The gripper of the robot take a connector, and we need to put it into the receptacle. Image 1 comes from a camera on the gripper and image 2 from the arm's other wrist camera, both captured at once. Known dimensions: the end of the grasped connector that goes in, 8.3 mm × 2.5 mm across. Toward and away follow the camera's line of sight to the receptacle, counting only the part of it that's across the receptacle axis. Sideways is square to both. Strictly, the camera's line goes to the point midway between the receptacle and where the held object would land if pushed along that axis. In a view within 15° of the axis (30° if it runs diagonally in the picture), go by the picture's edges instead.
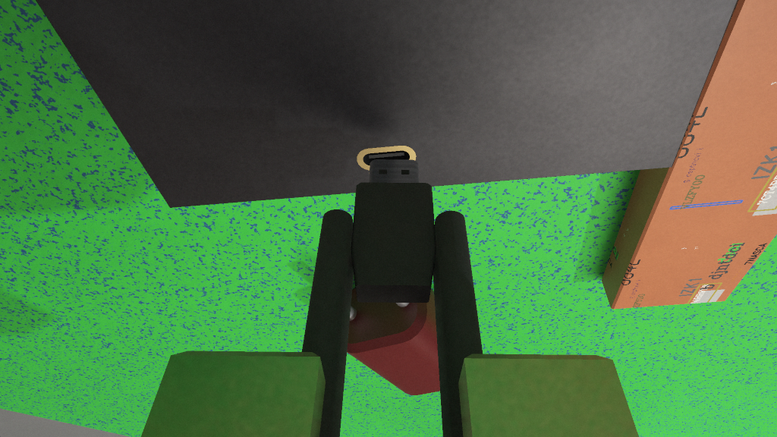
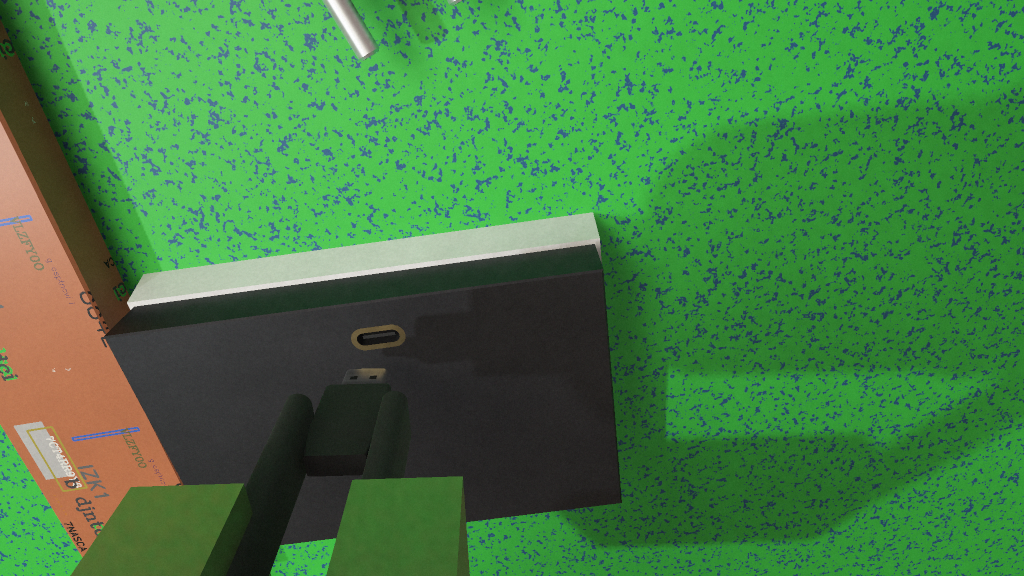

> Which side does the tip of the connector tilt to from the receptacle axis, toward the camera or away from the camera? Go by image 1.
toward

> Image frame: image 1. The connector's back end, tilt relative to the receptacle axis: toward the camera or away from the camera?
away

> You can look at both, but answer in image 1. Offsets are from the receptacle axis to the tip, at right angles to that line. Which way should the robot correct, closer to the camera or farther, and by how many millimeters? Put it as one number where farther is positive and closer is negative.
+4.0 mm

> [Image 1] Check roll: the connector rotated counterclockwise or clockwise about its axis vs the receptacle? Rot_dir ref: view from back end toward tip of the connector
clockwise
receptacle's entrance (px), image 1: (386, 158)
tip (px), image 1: (394, 164)
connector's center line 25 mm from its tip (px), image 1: (393, 288)
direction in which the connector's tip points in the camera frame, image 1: [0.00, -0.74, 0.67]
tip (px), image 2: (367, 373)
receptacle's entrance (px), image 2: (378, 337)
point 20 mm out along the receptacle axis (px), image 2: (359, 400)
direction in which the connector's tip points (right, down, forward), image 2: [-0.03, -0.44, 0.90]
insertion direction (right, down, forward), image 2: [-0.04, -0.47, 0.88]
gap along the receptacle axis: 6.6 mm
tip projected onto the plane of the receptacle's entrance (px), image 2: (373, 354)
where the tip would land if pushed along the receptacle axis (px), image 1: (394, 140)

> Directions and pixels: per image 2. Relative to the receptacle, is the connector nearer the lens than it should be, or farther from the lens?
Farther

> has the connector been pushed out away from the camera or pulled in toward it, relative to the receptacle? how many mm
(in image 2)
pushed out away from the camera, 4.3 mm
